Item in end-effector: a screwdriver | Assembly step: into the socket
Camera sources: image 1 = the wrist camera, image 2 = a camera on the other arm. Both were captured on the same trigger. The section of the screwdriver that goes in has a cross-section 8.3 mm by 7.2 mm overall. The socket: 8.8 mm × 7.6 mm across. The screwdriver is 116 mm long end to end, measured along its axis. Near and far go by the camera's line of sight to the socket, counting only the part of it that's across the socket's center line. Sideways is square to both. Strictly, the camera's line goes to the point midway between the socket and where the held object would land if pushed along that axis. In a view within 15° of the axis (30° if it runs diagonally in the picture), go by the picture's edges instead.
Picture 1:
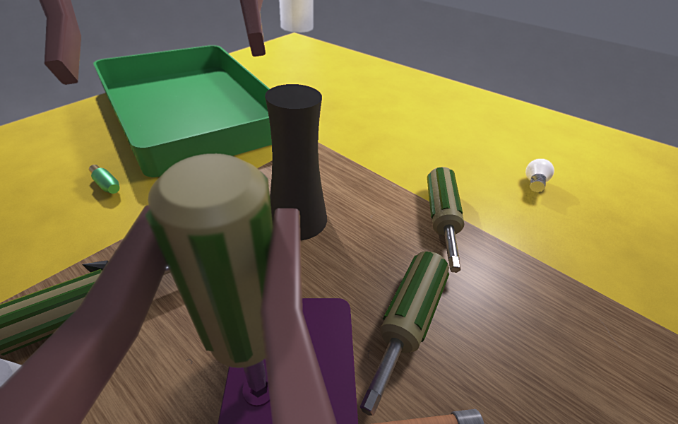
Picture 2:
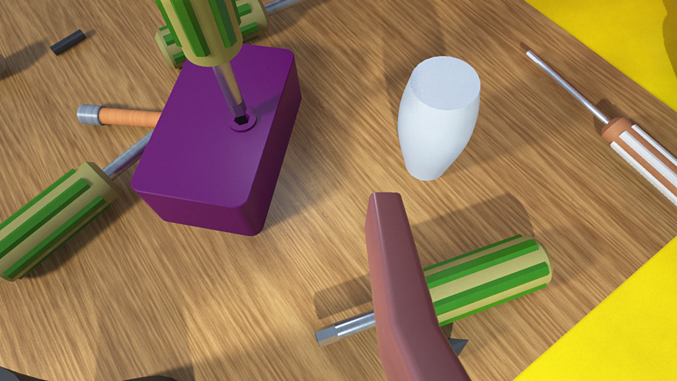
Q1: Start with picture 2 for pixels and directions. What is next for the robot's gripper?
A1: It's lined up and straight, so slide it straight in.
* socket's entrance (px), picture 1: x=259, y=387
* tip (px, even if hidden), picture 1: x=257, y=382
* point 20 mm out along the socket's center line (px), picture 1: x=254, y=369
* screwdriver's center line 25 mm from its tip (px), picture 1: x=251, y=358
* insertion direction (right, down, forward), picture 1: [-0.07, 0.73, 0.68]
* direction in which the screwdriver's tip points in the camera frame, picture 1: [-0.07, 0.73, 0.68]
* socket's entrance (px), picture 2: x=241, y=118
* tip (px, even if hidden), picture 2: x=239, y=111
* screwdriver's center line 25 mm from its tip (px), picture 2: x=226, y=78
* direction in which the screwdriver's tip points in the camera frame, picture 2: [0.04, 0.45, 0.89]
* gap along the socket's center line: 6 mm
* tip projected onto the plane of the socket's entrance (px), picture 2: x=242, y=118
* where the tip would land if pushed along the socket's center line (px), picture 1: x=259, y=387
